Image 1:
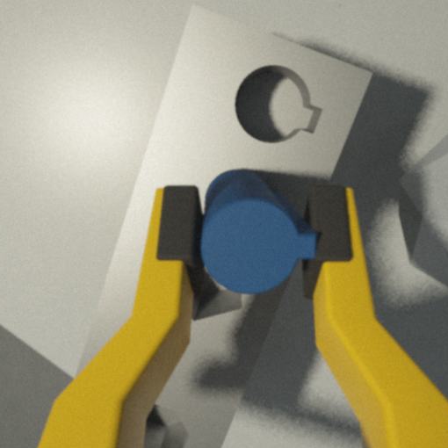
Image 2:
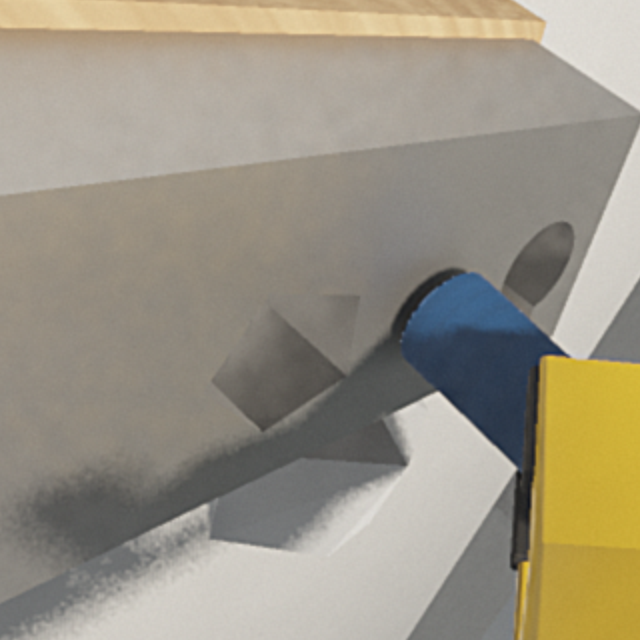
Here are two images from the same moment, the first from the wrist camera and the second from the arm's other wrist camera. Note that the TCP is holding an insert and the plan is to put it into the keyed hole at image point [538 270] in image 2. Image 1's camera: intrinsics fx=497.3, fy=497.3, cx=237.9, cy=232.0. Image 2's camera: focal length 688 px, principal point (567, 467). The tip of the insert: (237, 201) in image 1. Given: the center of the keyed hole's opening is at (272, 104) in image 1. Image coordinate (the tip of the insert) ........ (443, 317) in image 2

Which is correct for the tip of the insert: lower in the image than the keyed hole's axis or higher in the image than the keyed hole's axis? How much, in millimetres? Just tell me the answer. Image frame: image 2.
18 mm lower
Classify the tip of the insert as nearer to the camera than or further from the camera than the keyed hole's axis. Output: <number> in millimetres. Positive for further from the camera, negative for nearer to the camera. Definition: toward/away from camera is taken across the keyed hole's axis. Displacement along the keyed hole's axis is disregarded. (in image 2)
-25
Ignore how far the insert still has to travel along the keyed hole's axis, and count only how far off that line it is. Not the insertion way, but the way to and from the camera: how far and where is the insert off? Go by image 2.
25 mm too close to the camera
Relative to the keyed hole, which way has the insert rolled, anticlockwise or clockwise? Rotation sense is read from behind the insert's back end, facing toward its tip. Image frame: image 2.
Anticlockwise
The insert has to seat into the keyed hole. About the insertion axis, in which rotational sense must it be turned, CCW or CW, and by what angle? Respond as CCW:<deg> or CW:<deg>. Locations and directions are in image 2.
CW:20
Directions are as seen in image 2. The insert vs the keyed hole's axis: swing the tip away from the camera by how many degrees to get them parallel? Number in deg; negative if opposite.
4
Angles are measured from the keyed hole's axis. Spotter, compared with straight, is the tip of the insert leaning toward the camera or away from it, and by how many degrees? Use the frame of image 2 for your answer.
Toward the camera, 4°
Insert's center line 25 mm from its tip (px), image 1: (242, 218)
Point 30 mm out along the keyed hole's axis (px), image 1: (277, 100)
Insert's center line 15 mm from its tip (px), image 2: (502, 373)
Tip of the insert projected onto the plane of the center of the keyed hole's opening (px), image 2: (432, 308)
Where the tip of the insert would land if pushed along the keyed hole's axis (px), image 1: (237, 200)
